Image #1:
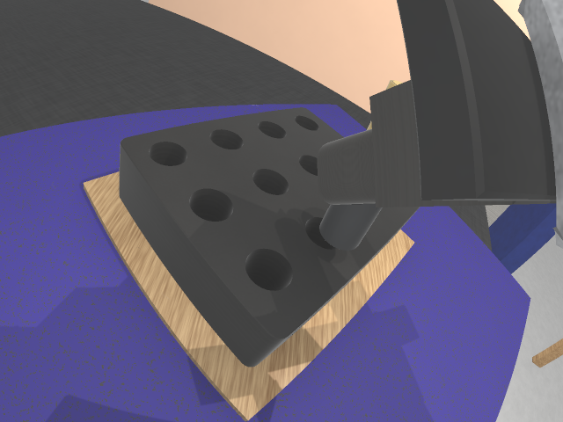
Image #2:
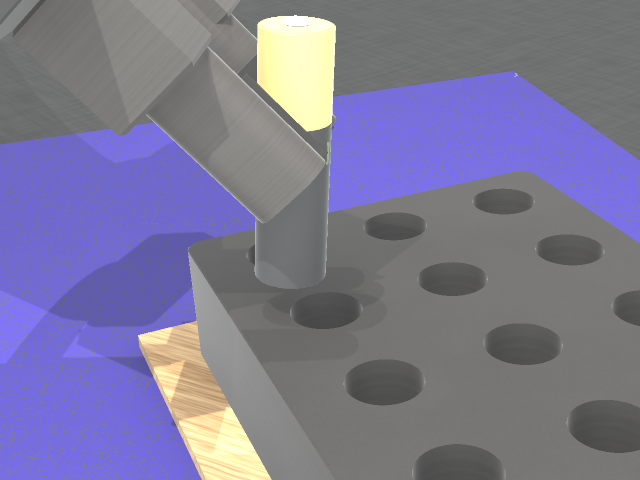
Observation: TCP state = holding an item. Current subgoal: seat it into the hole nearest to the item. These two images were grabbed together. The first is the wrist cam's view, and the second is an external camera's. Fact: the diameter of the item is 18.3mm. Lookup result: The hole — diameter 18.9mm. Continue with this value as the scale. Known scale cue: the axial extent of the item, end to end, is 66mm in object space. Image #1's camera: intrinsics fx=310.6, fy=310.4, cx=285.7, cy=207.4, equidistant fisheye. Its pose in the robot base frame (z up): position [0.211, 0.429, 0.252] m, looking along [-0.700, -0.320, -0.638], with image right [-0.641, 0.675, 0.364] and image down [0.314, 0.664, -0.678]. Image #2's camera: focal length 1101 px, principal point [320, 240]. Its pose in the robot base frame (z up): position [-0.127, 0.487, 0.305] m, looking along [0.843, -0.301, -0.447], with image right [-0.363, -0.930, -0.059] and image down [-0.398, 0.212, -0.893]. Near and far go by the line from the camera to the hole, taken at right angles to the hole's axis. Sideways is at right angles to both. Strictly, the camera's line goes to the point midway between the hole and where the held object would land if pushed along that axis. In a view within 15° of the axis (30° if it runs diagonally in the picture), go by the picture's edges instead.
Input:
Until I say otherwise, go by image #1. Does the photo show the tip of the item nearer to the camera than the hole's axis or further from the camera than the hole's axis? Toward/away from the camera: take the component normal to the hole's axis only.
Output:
Nearer
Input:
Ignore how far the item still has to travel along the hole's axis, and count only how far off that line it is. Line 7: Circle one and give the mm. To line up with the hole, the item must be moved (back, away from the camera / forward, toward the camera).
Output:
Back, away from the camera, 6.9 mm
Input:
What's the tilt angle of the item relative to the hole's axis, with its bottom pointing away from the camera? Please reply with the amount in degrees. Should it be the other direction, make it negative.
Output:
-1
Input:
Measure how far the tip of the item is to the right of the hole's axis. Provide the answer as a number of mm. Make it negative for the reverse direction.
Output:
5.9
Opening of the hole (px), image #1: [324, 232]
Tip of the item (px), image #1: [339, 234]
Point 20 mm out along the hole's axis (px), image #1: [345, 202]
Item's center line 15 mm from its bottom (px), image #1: [354, 207]
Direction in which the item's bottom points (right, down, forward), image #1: [-0.30, 0.74, 0.60]
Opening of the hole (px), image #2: [326, 310]
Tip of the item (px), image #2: [290, 273]
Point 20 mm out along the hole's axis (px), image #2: [321, 241]
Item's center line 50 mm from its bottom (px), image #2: [295, 86]
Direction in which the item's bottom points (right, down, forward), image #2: [-0.03, 0.91, 0.42]
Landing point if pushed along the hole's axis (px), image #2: [292, 306]
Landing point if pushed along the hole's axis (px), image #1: [328, 248]
